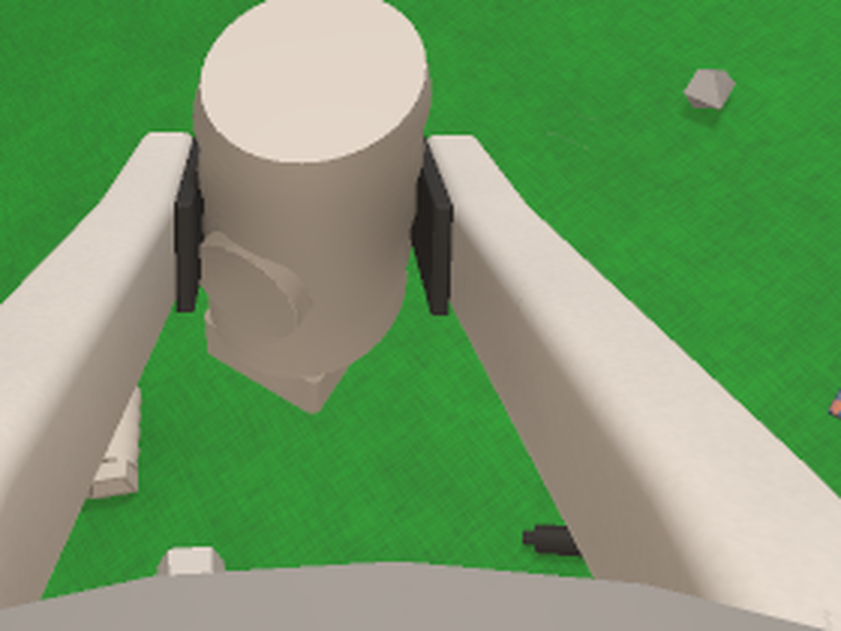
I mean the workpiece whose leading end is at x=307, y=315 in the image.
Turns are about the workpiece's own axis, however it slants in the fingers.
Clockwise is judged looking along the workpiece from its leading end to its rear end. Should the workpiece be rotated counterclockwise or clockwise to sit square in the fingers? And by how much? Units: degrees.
clockwise, 32 deg
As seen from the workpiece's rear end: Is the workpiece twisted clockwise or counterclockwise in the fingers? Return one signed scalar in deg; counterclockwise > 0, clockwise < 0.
-32
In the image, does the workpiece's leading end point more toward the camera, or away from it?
away
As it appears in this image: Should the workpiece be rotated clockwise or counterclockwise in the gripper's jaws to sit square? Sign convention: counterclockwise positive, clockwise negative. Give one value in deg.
32
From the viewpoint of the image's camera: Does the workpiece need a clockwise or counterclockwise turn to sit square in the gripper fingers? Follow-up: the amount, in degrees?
counterclockwise, 32 deg
